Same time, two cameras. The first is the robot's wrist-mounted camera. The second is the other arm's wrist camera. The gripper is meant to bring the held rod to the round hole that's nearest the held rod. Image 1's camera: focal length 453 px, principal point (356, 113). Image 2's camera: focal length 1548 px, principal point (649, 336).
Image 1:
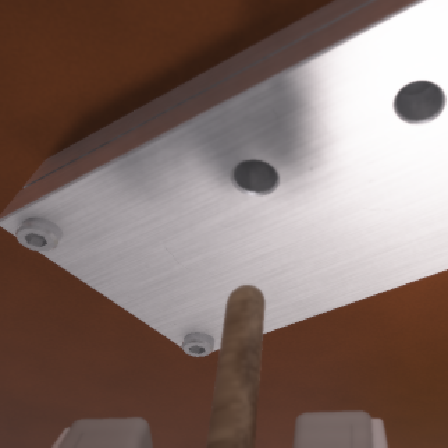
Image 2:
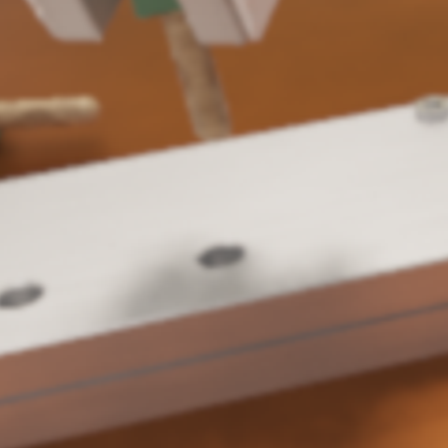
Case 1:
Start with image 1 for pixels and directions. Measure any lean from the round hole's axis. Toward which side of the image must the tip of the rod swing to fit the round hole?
Right
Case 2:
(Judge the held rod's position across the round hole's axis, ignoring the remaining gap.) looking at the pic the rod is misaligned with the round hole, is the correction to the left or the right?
to the left
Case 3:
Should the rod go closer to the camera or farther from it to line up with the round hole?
Closer
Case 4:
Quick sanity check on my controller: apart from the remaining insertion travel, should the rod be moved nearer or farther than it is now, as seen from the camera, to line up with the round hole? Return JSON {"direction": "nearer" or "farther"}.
{"direction": "nearer"}
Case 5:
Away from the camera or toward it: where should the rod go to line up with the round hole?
Toward it
